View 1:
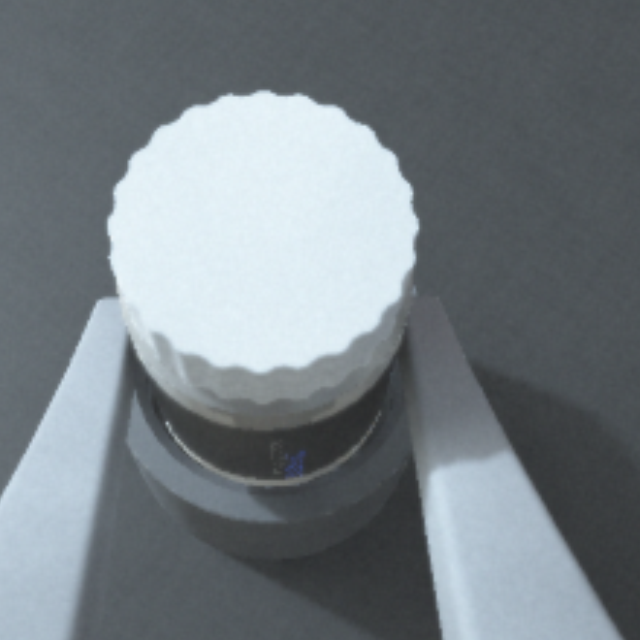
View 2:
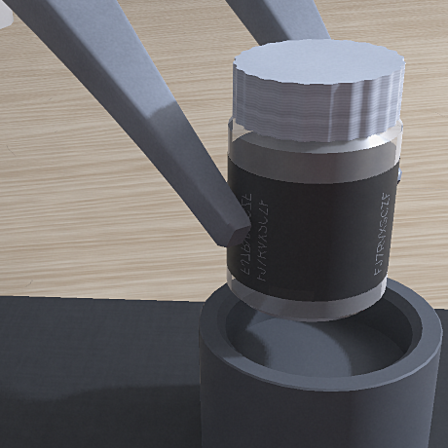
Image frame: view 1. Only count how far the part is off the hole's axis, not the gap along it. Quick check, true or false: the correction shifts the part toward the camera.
False
